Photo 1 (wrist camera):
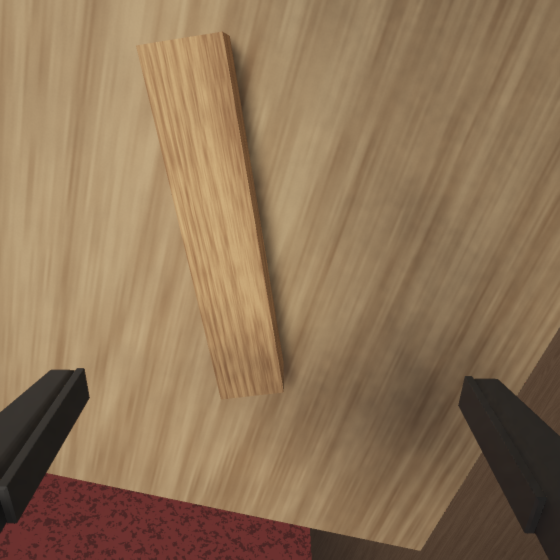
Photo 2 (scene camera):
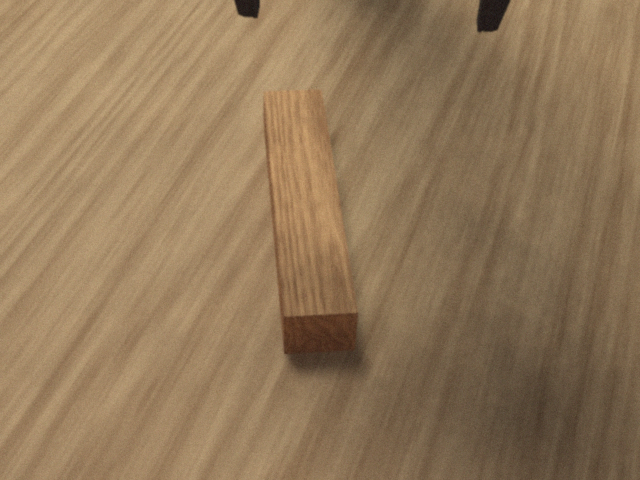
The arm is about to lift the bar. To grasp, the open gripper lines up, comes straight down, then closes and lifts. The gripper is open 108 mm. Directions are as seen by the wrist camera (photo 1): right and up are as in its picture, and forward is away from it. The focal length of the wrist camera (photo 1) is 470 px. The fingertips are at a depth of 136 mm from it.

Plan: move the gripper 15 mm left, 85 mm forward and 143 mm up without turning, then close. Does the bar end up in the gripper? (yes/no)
yes

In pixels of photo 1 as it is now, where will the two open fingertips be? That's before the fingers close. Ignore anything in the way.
(130, 38) and (360, 44)

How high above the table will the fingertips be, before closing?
9 mm

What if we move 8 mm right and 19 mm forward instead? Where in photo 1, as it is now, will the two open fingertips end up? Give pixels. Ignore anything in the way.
(134, 370) and (462, 377)

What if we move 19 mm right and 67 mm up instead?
(154, 151) and (527, 160)

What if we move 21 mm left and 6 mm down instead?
(16, 403) and (389, 410)

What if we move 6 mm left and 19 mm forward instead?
(91, 369) and (419, 376)

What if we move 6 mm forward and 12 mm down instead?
(95, 417) and (453, 424)

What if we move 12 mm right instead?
(130, 381) and (503, 389)
